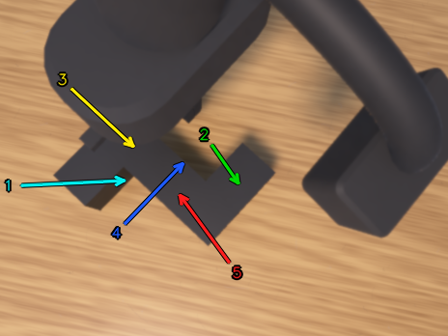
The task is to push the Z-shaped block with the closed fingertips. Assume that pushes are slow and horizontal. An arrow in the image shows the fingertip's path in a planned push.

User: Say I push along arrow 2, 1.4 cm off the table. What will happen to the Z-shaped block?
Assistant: It slides, and turns clockwise by about 15° (seen from above).
